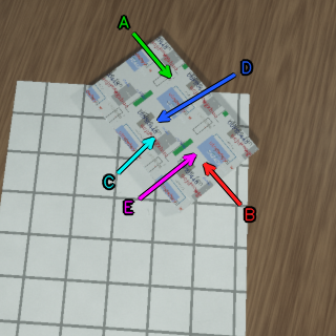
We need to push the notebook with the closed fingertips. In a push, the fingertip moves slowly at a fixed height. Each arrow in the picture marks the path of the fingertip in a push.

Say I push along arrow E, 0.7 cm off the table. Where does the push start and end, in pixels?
From (140, 198) to (194, 155)

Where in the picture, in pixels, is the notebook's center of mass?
(170, 121)

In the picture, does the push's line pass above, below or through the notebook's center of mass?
Below it

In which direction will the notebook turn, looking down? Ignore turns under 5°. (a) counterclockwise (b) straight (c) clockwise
a
